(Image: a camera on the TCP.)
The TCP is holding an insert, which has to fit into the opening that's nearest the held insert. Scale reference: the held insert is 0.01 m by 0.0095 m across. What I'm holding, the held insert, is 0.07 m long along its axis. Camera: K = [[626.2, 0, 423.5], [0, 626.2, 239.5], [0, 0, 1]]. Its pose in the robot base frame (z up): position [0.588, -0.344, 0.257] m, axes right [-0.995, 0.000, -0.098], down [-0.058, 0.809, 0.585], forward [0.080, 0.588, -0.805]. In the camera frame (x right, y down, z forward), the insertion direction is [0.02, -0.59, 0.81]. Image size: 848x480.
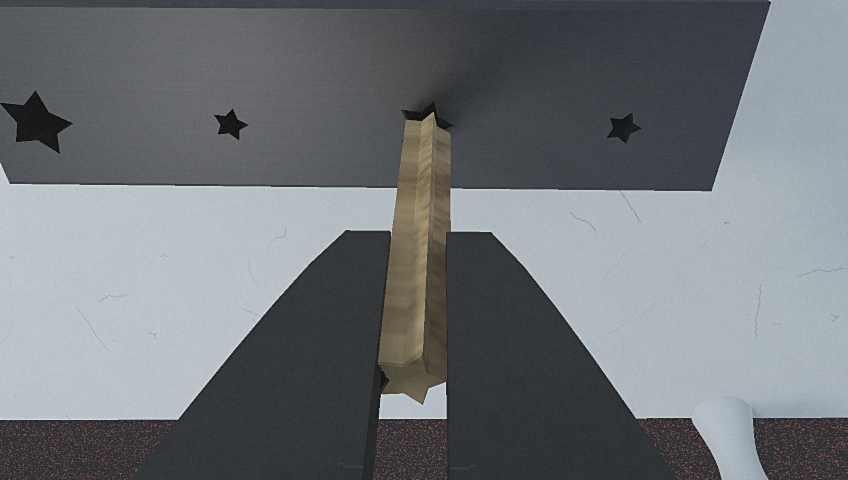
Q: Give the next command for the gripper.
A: It's lined up and straight, so slide it straight in.

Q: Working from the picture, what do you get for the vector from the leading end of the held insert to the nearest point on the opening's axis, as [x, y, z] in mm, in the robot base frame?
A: [0.0, 0.0, 0.0]

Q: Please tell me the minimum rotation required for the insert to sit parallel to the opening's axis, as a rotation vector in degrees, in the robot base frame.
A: [0, -1, 0]

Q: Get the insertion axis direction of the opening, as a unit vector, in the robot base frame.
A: [0.08, 0.00, -1.00]

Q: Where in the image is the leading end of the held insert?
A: (425, 132)

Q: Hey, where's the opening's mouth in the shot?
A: (425, 126)

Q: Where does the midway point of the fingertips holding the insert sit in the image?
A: (418, 251)

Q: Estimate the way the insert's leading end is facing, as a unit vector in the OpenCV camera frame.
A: [0.03, -0.59, 0.81]

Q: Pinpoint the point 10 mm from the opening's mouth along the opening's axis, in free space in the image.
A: (425, 147)

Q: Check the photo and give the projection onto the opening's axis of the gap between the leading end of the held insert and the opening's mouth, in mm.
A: 2.9 mm

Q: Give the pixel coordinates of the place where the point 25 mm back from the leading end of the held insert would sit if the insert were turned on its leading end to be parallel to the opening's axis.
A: (423, 193)

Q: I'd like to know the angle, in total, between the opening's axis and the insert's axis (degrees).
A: 1 deg
